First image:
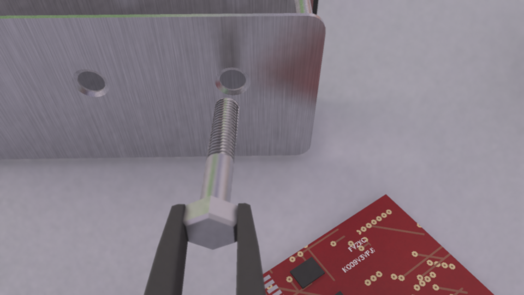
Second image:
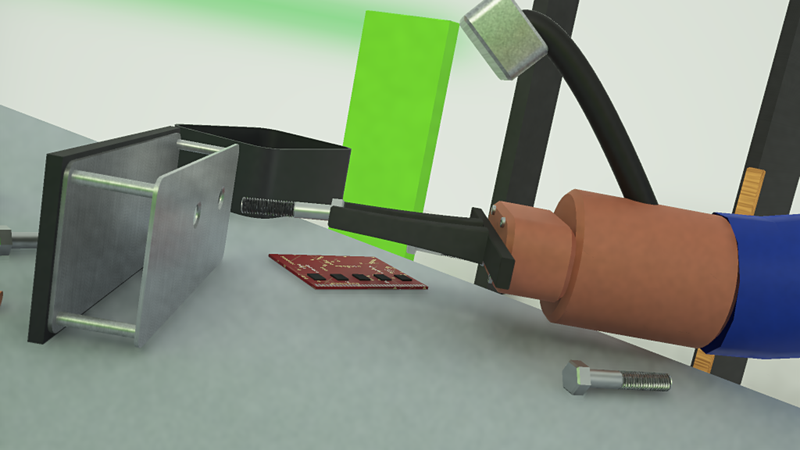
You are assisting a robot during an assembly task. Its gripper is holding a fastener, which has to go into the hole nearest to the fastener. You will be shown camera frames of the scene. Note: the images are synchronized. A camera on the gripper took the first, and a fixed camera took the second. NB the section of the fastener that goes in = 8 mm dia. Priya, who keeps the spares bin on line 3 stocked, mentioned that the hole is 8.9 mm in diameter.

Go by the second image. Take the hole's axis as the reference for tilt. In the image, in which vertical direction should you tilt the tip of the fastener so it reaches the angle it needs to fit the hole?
Up
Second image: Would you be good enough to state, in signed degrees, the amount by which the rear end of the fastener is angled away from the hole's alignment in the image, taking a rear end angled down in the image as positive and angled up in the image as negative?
-5°
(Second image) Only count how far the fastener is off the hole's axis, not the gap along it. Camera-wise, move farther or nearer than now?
Farther
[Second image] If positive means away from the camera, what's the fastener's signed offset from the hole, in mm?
-1.3 mm
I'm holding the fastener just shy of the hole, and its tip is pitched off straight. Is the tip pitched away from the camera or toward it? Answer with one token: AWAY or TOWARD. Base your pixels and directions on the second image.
AWAY
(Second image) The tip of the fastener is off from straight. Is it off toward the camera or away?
away
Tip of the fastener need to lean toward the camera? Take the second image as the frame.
Yes
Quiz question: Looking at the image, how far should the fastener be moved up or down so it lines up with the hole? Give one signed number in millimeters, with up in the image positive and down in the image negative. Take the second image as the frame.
+1.5 mm
